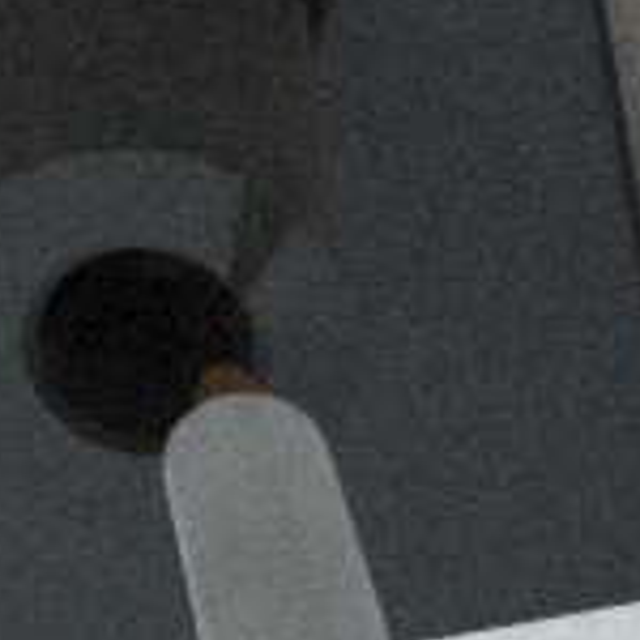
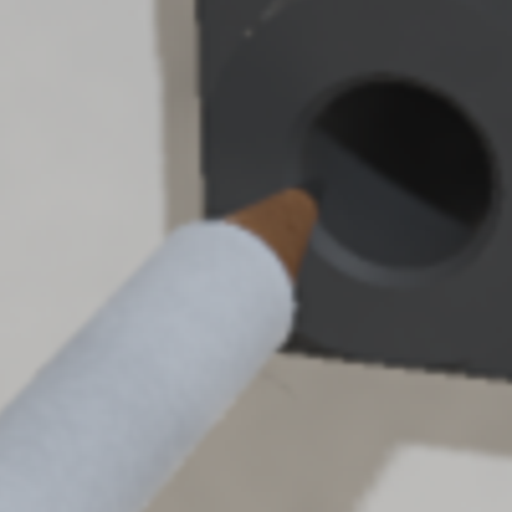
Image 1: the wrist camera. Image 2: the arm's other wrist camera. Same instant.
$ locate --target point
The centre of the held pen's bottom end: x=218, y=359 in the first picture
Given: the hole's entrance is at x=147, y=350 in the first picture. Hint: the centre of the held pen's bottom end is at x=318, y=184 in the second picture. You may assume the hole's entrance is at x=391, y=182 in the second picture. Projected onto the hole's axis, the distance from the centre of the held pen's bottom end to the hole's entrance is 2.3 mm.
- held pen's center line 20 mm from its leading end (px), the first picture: x=254, y=490
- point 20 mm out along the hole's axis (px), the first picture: x=151, y=483
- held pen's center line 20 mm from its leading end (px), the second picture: x=199, y=317
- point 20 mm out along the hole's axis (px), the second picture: x=301, y=319
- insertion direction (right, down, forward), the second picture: [0.32, -0.58, 0.75]
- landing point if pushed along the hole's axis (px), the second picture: x=328, y=169
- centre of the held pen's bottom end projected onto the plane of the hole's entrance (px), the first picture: x=217, y=345
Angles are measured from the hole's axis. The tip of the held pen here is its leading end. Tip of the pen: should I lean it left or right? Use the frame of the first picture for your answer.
Right.
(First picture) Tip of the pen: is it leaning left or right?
Left.
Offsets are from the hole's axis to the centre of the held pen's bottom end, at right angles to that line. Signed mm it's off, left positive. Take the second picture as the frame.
4.2 mm
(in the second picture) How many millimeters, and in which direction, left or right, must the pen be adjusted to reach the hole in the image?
4.2 mm, right
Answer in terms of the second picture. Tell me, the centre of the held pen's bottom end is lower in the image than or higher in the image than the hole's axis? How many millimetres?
0.3 mm higher
